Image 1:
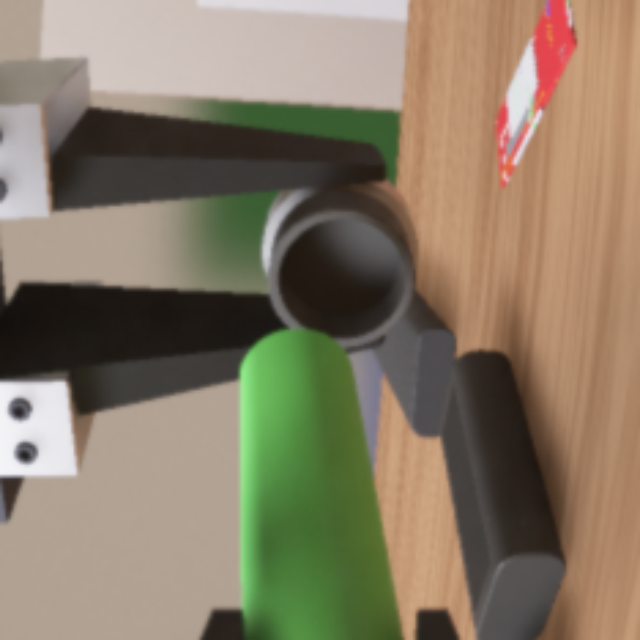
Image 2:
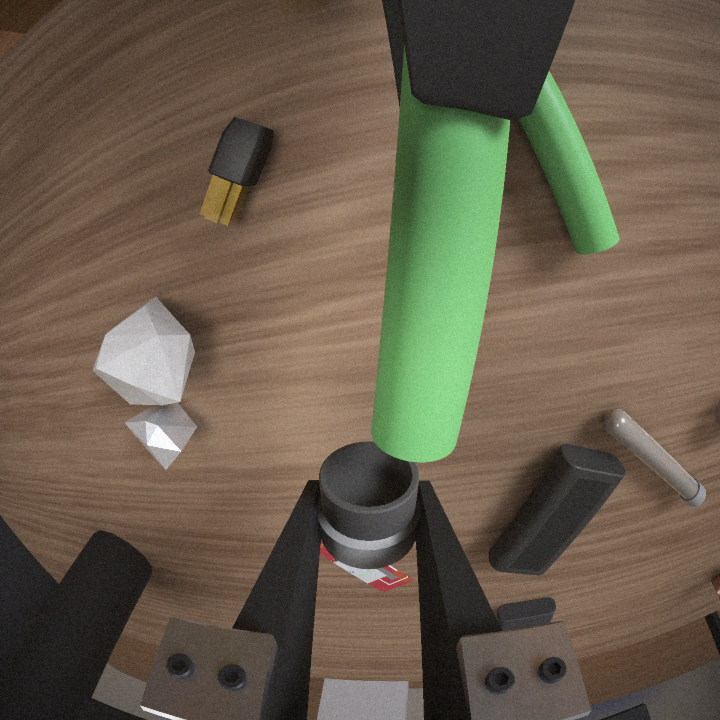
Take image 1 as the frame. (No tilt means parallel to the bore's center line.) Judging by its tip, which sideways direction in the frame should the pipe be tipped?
Right
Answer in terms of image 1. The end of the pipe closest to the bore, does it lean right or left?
It leans left.
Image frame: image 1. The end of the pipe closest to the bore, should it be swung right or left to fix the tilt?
It should be swung right.
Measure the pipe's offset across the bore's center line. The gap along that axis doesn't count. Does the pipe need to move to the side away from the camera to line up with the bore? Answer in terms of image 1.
No
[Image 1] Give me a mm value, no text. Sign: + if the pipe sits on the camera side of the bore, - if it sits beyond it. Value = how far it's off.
-8.7
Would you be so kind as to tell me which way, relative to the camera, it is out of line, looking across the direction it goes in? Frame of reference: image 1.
Away from the camera
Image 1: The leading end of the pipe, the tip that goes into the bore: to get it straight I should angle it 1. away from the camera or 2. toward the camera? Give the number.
1
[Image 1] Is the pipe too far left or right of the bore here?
left
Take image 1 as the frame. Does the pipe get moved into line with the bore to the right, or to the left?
right
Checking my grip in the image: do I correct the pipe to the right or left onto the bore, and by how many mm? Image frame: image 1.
Right, 6.5 mm
